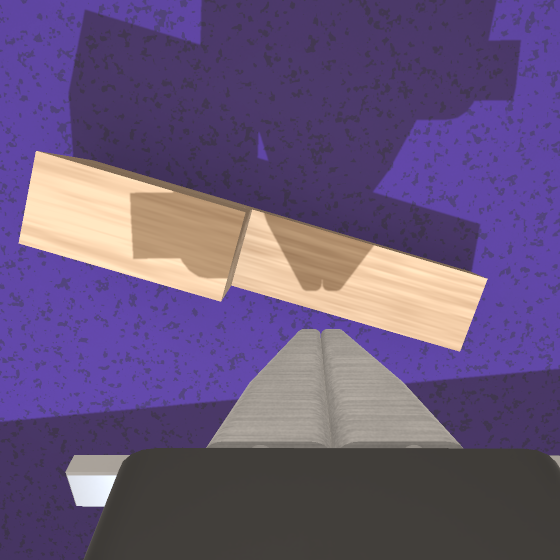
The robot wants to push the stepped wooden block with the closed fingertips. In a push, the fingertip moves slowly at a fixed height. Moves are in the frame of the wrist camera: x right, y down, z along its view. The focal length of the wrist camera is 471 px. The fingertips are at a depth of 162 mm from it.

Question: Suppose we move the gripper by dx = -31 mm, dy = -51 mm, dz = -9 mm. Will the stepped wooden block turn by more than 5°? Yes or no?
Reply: Yes

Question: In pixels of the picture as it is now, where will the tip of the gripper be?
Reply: (227, 191)

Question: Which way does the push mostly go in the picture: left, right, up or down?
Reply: up

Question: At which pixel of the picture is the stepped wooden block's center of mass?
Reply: (223, 243)
